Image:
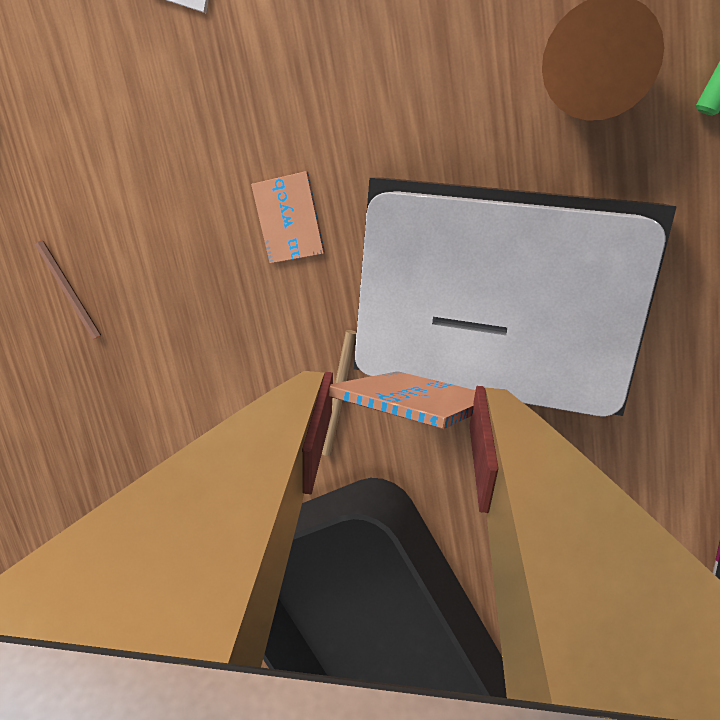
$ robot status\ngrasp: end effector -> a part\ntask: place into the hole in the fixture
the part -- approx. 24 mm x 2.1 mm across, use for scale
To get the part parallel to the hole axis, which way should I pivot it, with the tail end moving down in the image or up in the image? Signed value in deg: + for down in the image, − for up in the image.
+12

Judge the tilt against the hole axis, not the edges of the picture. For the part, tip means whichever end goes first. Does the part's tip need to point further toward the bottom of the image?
No
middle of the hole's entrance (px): (469, 325)

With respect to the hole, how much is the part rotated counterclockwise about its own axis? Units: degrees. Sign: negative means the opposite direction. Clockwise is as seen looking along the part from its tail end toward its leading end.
0
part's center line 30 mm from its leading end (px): (386, 404)
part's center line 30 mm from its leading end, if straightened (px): (422, 444)
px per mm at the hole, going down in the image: 2.9
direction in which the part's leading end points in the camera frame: [0.48, -0.06, 0.87]

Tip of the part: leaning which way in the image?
Right

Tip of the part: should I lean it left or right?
Left.
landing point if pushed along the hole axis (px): (470, 320)

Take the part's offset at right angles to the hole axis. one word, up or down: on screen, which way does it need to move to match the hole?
down

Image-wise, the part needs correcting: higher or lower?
Lower
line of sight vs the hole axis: 15°
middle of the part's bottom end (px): (444, 387)
